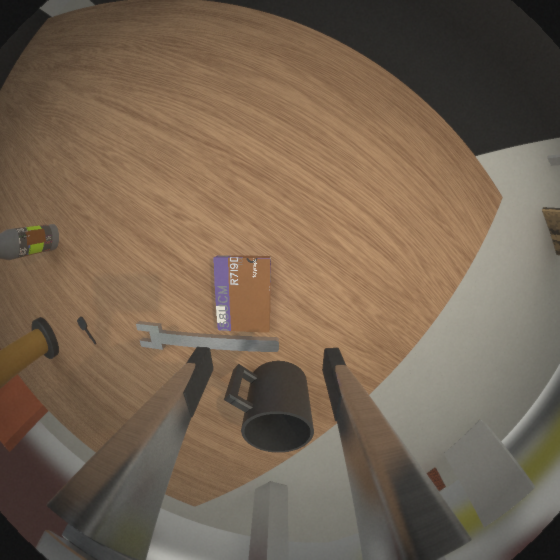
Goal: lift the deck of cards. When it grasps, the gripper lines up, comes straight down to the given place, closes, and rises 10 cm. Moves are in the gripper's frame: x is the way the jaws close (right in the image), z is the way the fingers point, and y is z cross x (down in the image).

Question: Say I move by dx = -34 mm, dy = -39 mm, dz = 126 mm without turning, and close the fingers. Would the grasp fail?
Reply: No.
